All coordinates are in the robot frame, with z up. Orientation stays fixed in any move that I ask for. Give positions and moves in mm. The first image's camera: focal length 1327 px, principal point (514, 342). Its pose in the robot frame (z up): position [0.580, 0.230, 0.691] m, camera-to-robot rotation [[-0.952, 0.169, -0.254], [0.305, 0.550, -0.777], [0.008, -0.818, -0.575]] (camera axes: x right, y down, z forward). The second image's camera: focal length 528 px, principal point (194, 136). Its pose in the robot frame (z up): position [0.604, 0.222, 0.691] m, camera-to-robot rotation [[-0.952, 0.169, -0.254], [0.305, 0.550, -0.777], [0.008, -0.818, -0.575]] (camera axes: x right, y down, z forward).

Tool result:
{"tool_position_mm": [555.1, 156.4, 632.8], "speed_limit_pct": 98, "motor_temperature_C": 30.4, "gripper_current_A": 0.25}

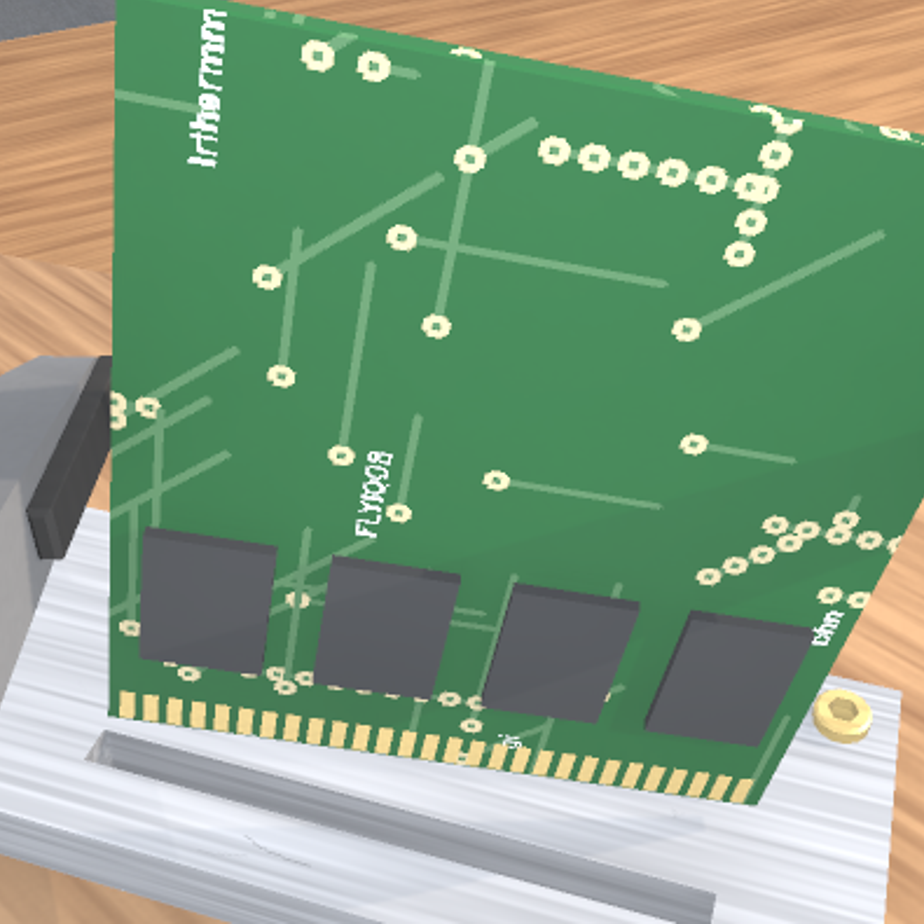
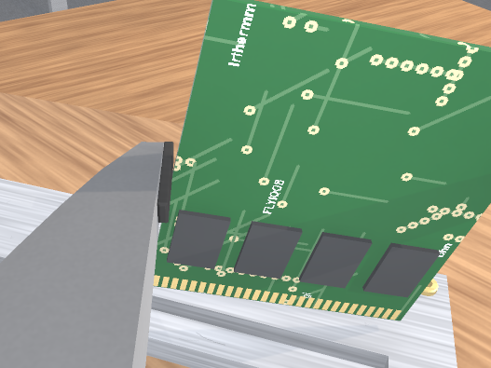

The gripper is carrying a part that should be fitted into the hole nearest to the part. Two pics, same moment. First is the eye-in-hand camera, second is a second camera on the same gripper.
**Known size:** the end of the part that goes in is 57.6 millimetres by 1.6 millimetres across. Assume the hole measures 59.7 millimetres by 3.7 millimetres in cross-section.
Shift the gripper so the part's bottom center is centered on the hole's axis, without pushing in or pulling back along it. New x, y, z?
[560.4, 156.3, 632.8]
